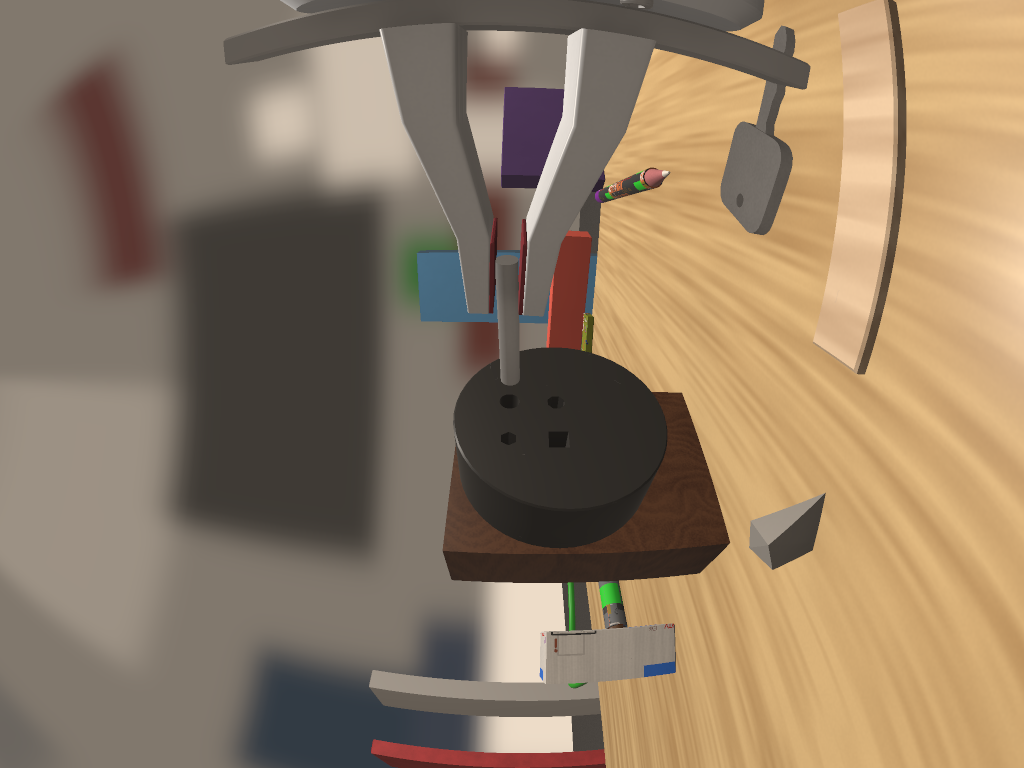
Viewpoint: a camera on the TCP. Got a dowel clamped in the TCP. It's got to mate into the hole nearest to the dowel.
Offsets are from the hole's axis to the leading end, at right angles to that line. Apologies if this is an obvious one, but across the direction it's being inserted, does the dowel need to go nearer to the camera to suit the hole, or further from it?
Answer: nearer
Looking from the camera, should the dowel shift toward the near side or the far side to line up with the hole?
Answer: Near side
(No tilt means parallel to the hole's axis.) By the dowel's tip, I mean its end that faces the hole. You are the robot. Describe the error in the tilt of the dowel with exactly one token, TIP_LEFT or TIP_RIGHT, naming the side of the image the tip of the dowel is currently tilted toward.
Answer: TIP_RIGHT
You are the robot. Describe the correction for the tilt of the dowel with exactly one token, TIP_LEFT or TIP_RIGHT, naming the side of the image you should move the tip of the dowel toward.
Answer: TIP_LEFT
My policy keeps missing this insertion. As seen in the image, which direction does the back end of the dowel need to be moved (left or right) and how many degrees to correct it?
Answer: Right, 2.1 degrees
